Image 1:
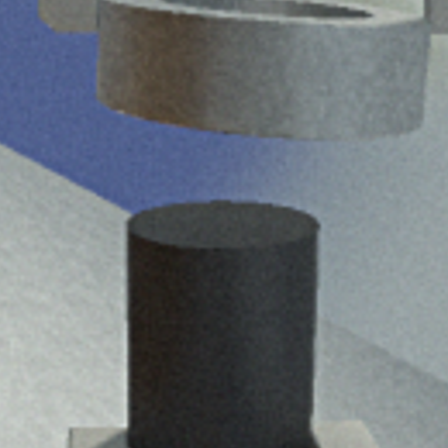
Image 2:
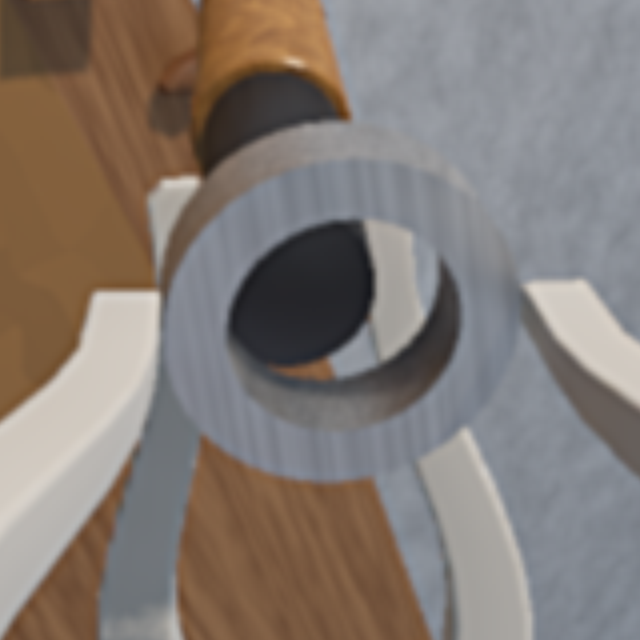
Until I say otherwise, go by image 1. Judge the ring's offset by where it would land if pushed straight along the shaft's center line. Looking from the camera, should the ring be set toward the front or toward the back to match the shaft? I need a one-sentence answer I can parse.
It should be set toward the front.
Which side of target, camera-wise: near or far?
Far.
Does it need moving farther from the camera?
No.
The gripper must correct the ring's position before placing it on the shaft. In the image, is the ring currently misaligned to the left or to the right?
To the right
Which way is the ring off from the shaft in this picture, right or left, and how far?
Right, 4 mm
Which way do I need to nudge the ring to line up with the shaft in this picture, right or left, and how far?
Left, 4 mm
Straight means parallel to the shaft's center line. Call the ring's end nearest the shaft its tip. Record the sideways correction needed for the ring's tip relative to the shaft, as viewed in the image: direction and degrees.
Right, 4°
